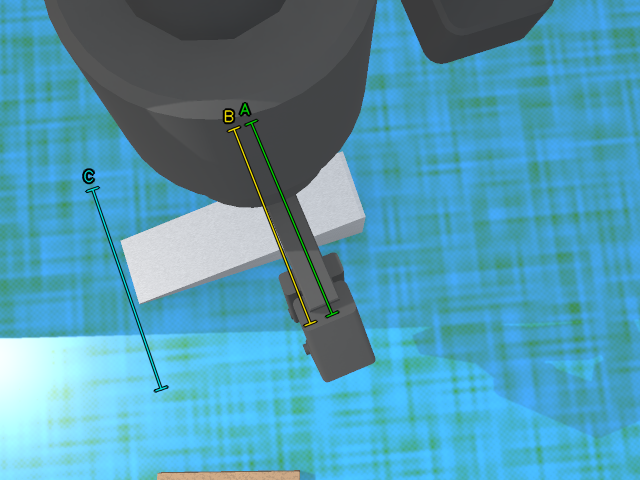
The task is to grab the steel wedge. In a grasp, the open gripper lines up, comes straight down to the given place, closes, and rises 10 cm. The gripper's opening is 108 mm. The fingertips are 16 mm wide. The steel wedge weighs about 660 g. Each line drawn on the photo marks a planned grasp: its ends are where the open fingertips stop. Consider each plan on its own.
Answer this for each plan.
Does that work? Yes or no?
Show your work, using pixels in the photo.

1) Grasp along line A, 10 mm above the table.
Open fingertips: (251, 122) and (332, 314)
Way in: clear.
The fingers overlap it by 22 mm from their tips.
Width at the pads: 34 mm
Once gripped, the pads press on it about 5° from head-on.
Weight: about 660 g
Center of mass: (272, 221), 10 mm horizontally from the middle of where it's gripped
The pads can hold that.
Answer: Yes

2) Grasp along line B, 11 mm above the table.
Open fingertips: (233, 129) and (310, 323)
Way in: clear.
The fingers overlap it by 17 mm from their tips.
Width at the pads: 34 mm
Once gripped, the pads press on it head-on.
Weight: about 660 g
Center of mass: (272, 221), 1 mm horizontally from the middle of where it's gripped
The pads can hold that.
Answer: Yes
